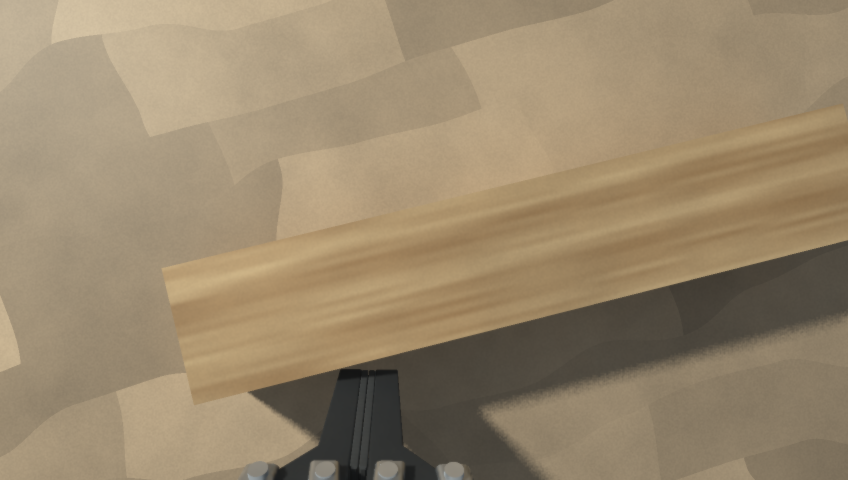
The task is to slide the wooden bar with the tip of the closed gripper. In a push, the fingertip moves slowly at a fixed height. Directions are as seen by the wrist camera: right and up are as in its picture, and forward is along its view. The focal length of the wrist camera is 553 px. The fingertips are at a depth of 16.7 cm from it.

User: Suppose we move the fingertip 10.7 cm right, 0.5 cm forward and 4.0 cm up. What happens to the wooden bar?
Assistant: It slides along with almost no turn.

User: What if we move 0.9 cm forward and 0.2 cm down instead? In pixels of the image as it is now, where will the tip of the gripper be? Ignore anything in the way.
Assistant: (372, 391)

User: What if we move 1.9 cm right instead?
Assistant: (431, 395)

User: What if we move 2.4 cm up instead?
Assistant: (369, 313)

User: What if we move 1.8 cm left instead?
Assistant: (311, 393)

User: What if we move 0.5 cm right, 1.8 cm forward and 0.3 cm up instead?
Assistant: (390, 370)
